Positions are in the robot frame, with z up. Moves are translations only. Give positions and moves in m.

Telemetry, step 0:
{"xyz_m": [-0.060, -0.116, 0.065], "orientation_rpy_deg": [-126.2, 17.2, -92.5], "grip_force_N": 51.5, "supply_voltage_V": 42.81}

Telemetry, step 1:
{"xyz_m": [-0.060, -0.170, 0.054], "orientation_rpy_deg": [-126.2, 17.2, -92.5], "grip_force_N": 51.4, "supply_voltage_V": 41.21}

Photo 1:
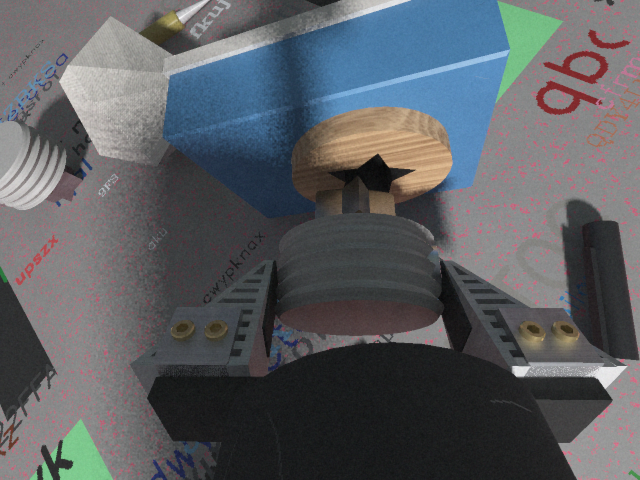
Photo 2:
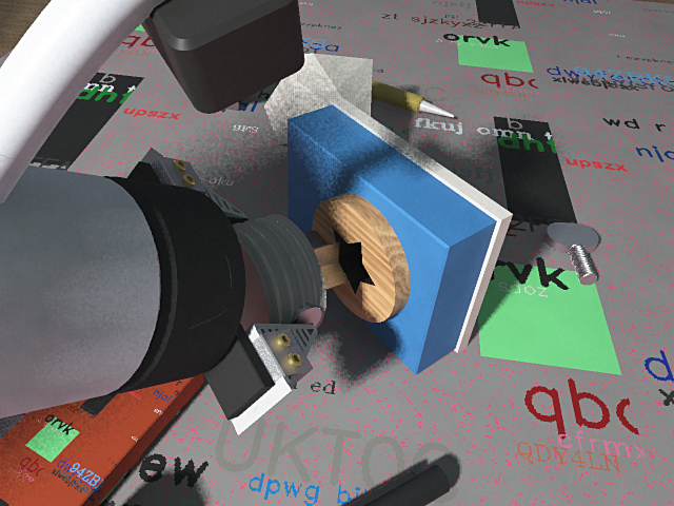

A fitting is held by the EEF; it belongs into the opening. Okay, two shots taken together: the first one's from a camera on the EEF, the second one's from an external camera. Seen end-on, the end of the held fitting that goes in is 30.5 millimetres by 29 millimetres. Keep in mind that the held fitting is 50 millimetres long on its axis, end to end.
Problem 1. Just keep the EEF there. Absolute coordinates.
[-0.060, -0.170, 0.054]
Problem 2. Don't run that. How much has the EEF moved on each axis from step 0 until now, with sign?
[0.000, -0.054, -0.011]
